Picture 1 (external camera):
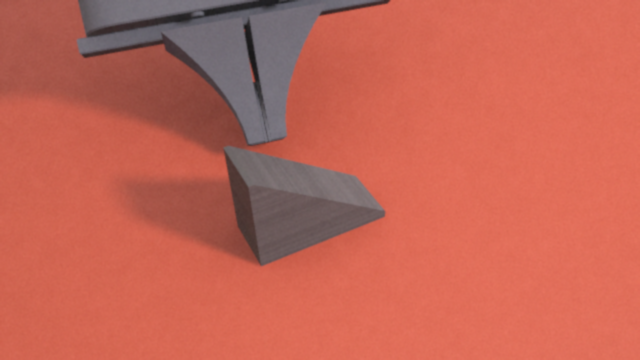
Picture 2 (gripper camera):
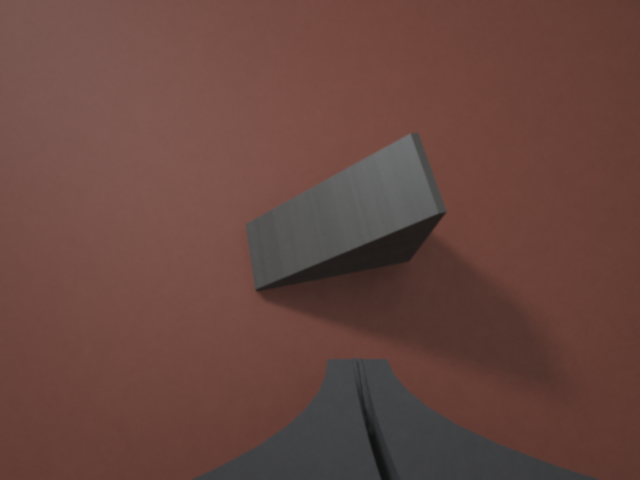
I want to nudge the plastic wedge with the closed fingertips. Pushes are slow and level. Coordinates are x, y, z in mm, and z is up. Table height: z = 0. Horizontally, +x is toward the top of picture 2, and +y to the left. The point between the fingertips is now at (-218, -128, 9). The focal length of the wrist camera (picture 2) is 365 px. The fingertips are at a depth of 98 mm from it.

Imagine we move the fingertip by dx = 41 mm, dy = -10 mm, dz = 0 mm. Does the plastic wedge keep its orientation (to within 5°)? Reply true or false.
false

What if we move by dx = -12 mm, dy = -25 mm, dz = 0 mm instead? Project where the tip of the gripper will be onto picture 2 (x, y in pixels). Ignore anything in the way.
(453, 420)
